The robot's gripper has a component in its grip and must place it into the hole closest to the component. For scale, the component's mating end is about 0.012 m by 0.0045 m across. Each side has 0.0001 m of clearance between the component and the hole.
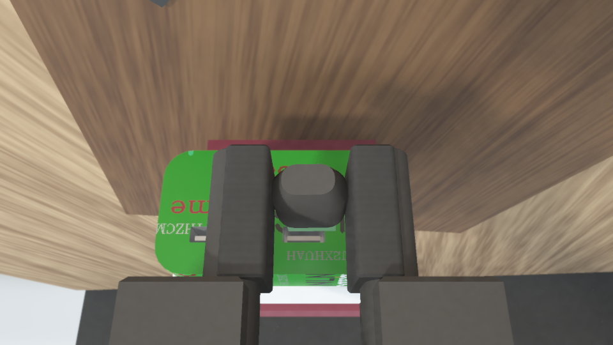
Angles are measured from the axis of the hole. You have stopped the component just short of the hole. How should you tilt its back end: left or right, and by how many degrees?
Right, 2°
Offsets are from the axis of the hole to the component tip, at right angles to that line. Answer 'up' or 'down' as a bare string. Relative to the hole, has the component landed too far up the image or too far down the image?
down
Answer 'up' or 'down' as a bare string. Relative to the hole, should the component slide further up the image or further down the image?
up
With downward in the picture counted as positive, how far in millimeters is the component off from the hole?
+2 mm
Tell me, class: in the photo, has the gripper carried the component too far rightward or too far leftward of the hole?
It has carried it too far rightward.
